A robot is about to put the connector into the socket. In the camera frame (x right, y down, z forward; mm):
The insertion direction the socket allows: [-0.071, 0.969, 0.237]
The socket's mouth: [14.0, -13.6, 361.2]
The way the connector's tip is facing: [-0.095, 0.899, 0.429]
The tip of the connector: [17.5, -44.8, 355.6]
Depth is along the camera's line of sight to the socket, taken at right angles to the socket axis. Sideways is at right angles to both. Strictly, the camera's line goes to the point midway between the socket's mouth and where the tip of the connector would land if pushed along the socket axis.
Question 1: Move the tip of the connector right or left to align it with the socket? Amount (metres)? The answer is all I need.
0.001 m left
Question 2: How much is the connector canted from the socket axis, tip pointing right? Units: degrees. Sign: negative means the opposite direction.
-2
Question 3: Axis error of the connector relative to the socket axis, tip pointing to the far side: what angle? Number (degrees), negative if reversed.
+12
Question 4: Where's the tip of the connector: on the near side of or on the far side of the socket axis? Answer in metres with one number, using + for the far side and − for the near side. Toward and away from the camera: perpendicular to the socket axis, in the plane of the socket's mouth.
+0.002
